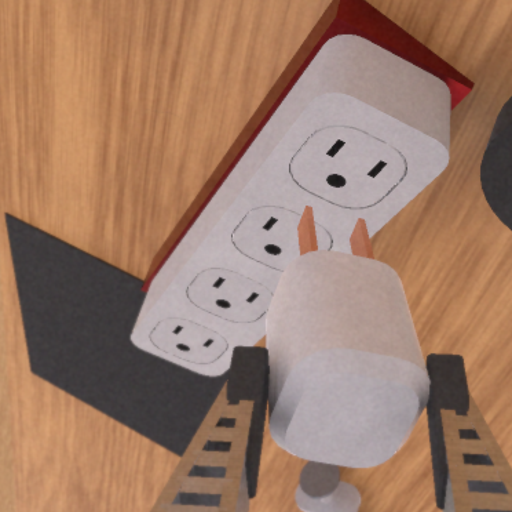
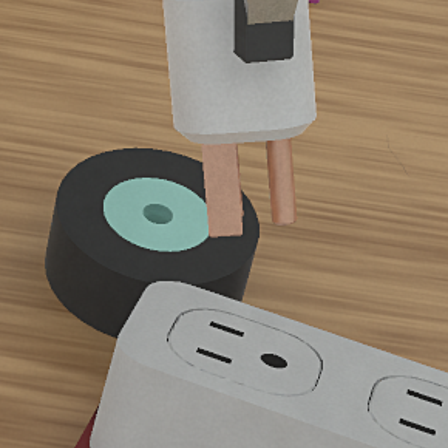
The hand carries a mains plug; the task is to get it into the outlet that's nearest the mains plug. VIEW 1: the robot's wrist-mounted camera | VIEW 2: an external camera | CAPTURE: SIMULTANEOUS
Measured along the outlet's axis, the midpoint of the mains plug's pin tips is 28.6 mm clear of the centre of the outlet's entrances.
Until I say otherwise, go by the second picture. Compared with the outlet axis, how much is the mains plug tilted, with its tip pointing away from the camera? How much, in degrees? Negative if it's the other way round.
-6
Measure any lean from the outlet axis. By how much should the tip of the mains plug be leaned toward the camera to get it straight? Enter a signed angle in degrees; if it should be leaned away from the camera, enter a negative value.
-6°
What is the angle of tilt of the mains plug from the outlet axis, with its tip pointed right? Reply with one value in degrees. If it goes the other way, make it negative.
20
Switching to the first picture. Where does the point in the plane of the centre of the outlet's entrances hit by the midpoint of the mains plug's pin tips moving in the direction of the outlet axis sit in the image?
(340, 150)
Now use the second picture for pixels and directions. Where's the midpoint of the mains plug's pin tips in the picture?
(253, 224)
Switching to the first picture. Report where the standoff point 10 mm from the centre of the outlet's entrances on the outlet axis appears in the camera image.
(342, 198)
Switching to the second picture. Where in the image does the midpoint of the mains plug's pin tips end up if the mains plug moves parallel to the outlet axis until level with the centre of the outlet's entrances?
(215, 352)
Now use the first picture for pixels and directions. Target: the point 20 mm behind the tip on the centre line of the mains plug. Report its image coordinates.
(333, 301)
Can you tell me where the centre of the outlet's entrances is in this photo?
(346, 169)
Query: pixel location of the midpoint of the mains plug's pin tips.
(323, 239)
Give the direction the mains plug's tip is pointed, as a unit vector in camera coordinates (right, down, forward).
[-0.06, -0.42, 0.91]
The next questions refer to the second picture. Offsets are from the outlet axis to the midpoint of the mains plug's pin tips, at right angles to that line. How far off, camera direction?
5 mm too close to the camera.
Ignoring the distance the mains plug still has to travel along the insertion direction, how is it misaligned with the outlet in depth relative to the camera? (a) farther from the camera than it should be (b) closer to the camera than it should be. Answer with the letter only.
b
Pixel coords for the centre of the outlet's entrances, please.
(245, 350)
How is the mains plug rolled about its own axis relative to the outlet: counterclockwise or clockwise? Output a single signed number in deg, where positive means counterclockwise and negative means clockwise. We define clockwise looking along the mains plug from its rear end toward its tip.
10
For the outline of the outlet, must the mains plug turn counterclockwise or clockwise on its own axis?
Clockwise
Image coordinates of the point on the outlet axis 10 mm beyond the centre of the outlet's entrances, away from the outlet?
(258, 307)
